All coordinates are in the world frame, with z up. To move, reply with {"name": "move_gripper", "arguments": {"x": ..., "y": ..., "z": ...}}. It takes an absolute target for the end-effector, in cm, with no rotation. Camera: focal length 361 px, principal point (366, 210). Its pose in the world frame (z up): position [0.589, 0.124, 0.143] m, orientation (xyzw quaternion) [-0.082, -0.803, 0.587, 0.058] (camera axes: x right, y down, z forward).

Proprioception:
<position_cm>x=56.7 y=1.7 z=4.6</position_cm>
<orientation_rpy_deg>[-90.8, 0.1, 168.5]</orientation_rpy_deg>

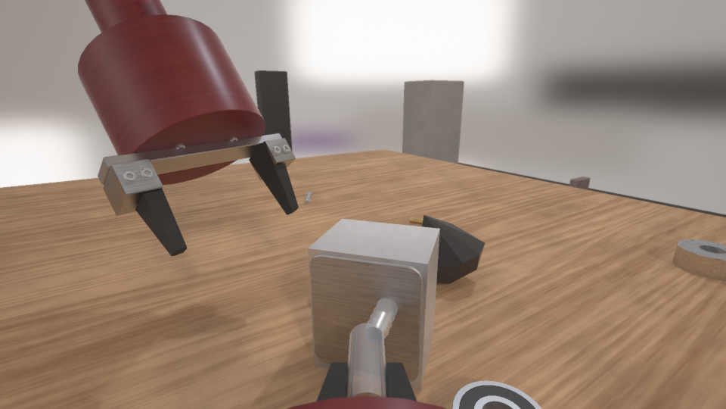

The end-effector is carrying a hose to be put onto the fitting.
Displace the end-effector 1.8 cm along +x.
{"name": "move_gripper", "arguments": {"x": 58.5, "y": 1.7, "z": 4.6}}
